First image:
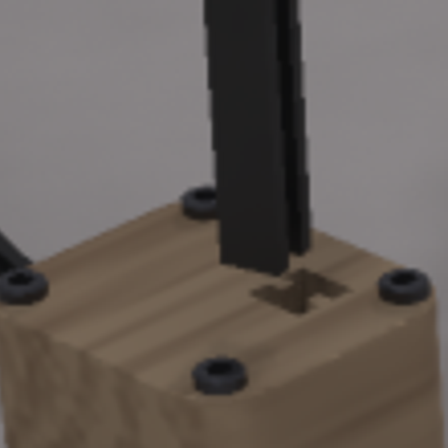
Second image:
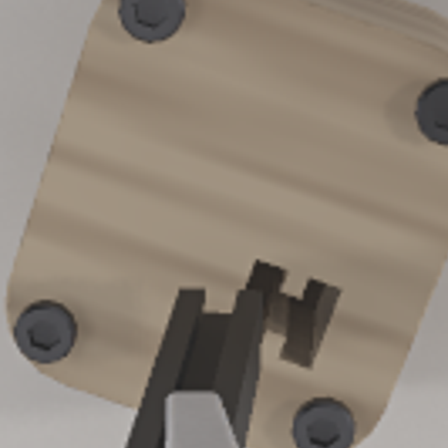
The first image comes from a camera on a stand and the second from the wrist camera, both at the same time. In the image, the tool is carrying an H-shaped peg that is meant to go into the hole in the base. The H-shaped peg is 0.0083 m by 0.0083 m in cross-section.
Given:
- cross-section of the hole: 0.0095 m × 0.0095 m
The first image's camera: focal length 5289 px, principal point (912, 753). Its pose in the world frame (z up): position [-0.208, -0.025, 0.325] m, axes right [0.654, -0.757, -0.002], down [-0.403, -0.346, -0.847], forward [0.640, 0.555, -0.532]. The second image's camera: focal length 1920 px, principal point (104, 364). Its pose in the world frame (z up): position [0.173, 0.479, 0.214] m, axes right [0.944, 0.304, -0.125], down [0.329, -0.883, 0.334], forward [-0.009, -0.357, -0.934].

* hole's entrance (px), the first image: (300, 291)
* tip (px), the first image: (266, 257)
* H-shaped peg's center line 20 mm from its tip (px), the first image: (257, 111)
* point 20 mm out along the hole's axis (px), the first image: (289, 145)
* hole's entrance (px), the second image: (283, 314)
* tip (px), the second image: (220, 327)
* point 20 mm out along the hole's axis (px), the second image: (275, 380)
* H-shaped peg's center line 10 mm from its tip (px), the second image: (211, 362)
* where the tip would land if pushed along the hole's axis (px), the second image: (225, 304)
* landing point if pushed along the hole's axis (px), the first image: (270, 311)
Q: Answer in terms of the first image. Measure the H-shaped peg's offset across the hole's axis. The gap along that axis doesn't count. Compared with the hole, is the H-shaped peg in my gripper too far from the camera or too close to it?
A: It's too close to the camera.
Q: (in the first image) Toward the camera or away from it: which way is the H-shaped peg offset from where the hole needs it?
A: Toward
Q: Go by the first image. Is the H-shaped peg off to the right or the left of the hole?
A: It's off to the left.
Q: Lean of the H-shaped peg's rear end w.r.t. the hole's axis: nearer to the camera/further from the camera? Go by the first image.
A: nearer
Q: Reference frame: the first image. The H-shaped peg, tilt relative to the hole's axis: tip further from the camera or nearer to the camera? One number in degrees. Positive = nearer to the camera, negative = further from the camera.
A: -2
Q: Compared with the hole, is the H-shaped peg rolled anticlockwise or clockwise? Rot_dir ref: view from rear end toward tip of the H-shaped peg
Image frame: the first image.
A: anticlockwise
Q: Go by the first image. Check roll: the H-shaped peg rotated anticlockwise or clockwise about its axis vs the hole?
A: anticlockwise
